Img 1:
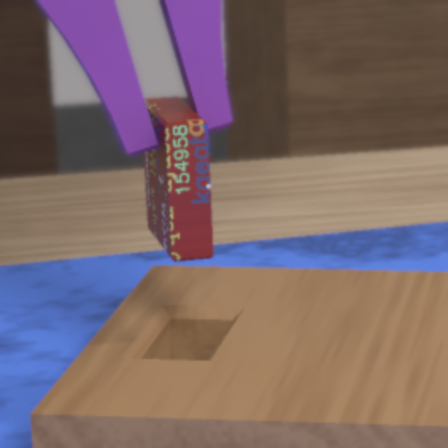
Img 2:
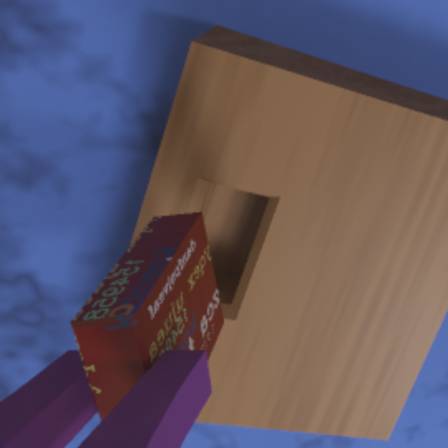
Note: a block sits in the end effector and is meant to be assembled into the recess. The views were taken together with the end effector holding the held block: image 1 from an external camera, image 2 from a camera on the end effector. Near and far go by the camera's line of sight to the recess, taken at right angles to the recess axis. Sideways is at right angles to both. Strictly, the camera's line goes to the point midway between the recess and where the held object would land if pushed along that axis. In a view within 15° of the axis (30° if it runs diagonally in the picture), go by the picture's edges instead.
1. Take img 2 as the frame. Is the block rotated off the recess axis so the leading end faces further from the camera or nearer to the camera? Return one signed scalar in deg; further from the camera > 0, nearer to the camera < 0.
0

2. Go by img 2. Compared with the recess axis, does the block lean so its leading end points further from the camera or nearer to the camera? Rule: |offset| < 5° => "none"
none

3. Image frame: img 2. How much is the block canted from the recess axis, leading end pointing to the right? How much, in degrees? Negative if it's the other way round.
0

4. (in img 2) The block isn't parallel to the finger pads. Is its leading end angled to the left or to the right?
Left

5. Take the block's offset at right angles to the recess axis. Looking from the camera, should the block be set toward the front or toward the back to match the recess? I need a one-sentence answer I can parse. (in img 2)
It should be set toward the back.

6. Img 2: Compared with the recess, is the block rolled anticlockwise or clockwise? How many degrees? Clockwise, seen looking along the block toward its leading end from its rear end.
23° anticlockwise

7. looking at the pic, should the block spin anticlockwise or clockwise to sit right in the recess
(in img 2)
clockwise
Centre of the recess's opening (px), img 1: (185, 331)
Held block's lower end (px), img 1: (180, 244)
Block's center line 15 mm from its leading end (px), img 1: (176, 162)
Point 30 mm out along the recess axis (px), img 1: (177, 168)
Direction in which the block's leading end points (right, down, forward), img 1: [0.01, 0.94, 0.34]
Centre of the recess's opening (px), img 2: (217, 252)
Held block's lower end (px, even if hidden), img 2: (191, 270)
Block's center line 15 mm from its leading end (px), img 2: (154, 335)
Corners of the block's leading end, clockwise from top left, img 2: (159, 217), (200, 213), (221, 318), (183, 324)
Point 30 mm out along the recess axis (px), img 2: (153, 376)
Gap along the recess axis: 14 mm
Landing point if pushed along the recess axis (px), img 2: (218, 223)
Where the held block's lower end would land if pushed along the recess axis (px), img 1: (183, 320)
